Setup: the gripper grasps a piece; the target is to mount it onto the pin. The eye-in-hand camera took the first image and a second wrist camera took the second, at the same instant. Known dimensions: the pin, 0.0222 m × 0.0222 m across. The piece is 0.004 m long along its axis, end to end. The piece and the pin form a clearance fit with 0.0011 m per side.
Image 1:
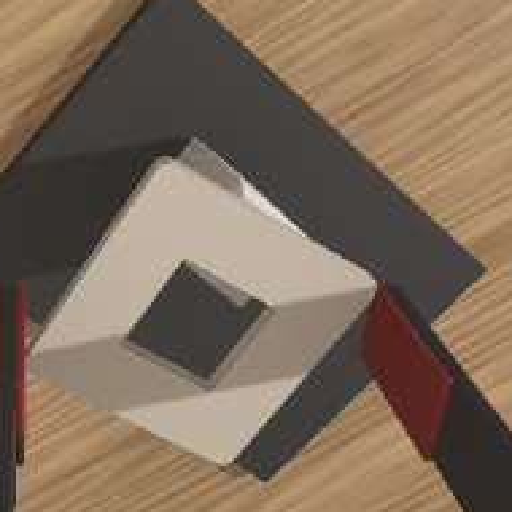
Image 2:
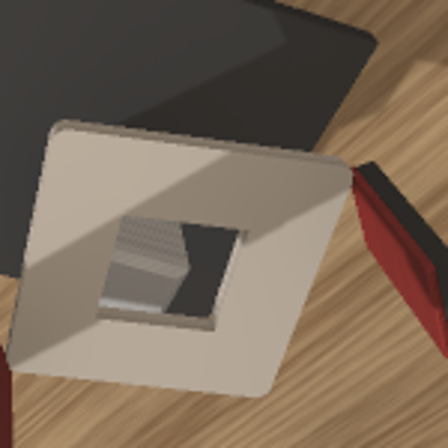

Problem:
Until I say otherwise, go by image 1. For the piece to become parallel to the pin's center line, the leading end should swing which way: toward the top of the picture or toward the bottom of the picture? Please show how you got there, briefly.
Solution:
Leading end at (194, 317)
10 mm back along its center line: (203, 342)
If it were straight, that would be at (207, 339)
The difference has a component of 2.6 px toward the bottom of the picture
At about 4.28 px/mm, that's 2.6 / 4.28 = 0.6 mm
Its rear end leans asin(0.6 / 10) = 3° that way, so its leading end points toward the top of the picture
Answer: down
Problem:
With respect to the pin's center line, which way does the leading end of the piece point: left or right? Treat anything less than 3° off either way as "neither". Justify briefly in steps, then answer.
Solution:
Leading end at (194, 317)
10 mm back along its center line: (203, 342)
If it were straight, that would be at (207, 339)
The difference has a component of 3.6 px left
At about 4.71 px/mm, that's 3.6 / 4.71 = 0.8 mm
Its rear end leans asin(0.8 / 10) = 5° that way, so its leading end points right
Answer: right
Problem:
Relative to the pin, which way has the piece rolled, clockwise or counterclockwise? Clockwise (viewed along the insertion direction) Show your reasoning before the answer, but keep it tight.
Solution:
Across its leading end, its midline runs from (124, 408) to (272, 216)
Matched to the pin, that would run from (109, 399) to (288, 227)
So it's rolled about 9° counterclockwise
Answer: counterclockwise
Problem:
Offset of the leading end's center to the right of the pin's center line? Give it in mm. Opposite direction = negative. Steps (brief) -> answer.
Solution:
Leading end at (194, 317), pin at (244, 249)
Gap along the axis ≈ 7.4 mm
Pushed straight on, it lands at (185, 302)
Its miss has a component of 54.2 px left
Scale that way ≈ 4.35 px/mm
Offset = 54.2 / 4.35 = 12.5 mm
Answer: -12.5
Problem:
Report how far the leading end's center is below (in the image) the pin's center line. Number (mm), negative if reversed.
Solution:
12.6
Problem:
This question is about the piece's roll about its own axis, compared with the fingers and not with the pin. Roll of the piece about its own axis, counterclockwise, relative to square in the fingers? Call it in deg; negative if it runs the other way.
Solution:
-31
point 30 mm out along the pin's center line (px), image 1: (295, 309)
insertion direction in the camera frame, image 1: [-0.10, -0.36, 0.93]
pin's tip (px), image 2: (121, 299)
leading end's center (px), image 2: (166, 263)
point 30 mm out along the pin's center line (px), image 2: (134, 407)
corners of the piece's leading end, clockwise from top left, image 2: (52, 117), (349, 157), (261, 384), (3, 356)
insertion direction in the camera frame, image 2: [0.03, -0.56, 0.82]
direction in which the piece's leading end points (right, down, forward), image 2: [-0.02, -0.49, 0.87]
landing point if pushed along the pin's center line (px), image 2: (161, 239)
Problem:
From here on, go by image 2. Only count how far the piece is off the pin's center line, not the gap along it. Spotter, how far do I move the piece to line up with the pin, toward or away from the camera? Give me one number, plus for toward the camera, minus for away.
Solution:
-14.6 mm
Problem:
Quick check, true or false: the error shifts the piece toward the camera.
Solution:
True
